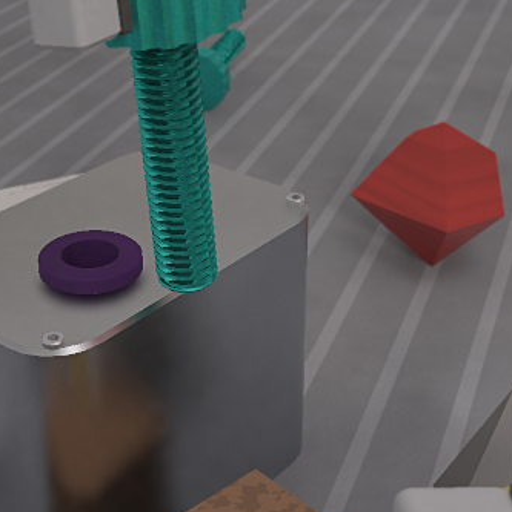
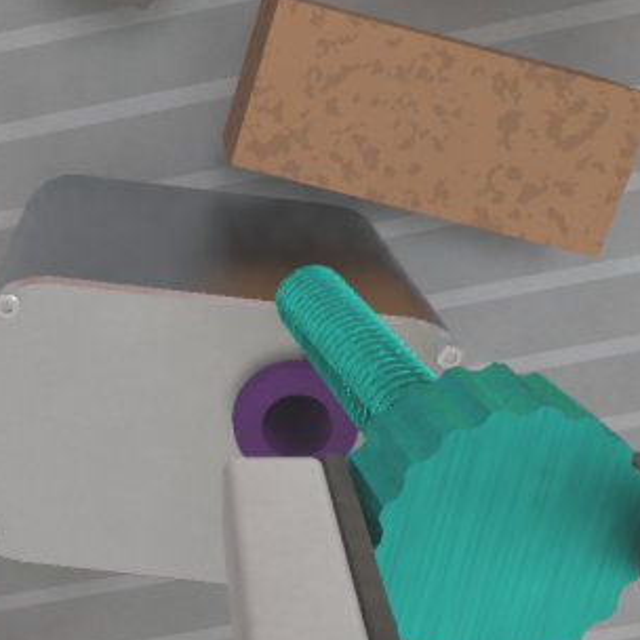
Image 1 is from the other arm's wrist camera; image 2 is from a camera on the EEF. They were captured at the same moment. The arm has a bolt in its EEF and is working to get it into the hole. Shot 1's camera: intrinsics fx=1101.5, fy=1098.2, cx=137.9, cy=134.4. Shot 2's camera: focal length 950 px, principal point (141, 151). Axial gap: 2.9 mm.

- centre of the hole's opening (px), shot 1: (90, 253)
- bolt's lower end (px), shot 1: (187, 275)
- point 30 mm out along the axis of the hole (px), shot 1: (81, 118)
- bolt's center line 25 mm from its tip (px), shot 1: (175, 164)
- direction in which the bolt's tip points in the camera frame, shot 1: [0.11, 0.86, 0.49]
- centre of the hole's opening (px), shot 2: (296, 426)
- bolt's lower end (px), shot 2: (310, 298)
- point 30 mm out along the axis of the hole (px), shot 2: (328, 537)
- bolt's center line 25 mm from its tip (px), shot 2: (366, 365)
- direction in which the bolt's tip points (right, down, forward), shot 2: [-0.13, -0.22, 0.97]
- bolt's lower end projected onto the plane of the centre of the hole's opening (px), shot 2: (307, 291)
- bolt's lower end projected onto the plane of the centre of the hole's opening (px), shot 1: (187, 288)
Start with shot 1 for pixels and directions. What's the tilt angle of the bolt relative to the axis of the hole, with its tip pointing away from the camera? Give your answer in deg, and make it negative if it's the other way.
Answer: 7.1
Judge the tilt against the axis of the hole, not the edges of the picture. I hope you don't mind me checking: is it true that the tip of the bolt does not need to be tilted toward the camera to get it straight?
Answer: No
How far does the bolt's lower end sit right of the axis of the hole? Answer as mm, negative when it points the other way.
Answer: 19
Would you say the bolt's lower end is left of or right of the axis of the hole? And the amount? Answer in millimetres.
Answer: 19 mm right
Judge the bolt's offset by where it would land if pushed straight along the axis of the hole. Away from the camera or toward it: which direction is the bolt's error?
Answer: Toward the camera.
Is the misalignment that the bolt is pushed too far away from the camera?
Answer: No
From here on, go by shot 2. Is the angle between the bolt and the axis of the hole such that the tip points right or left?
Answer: left
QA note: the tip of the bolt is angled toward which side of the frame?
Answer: Left
